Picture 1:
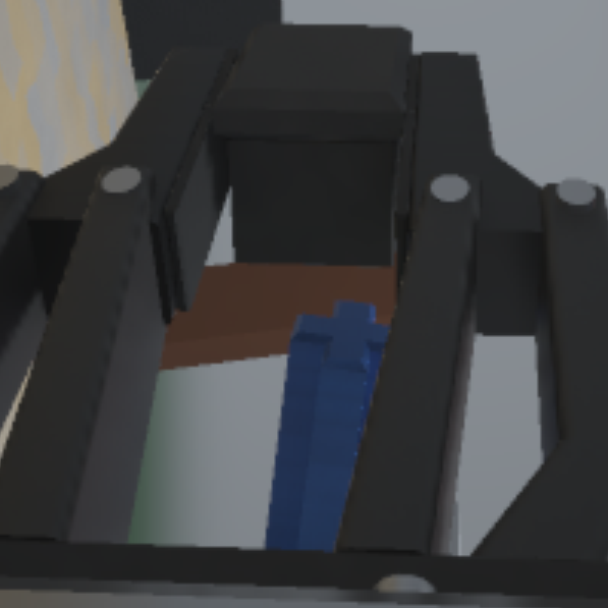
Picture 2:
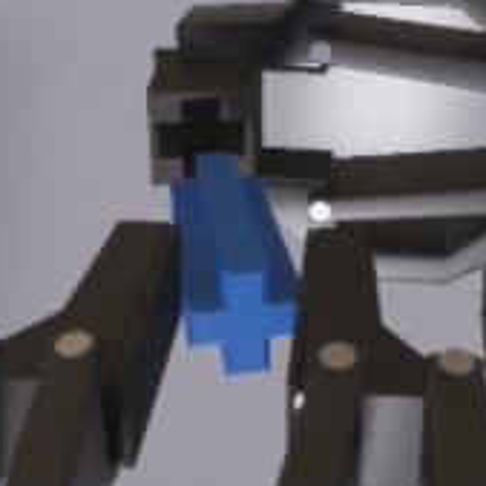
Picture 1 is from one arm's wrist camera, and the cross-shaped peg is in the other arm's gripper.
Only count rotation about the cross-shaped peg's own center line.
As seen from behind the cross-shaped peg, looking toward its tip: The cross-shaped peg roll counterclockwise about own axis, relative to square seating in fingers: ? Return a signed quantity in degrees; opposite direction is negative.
+1
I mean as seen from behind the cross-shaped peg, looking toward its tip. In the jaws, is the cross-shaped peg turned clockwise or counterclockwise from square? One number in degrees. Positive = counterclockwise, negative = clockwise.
+1
